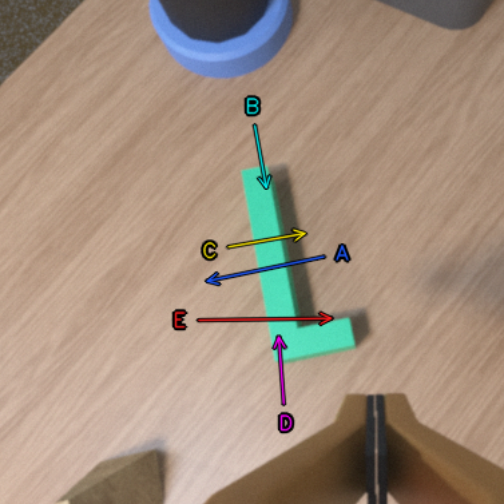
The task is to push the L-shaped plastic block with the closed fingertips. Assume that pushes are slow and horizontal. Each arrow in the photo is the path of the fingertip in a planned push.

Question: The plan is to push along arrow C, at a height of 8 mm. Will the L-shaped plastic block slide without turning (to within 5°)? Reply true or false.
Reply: false
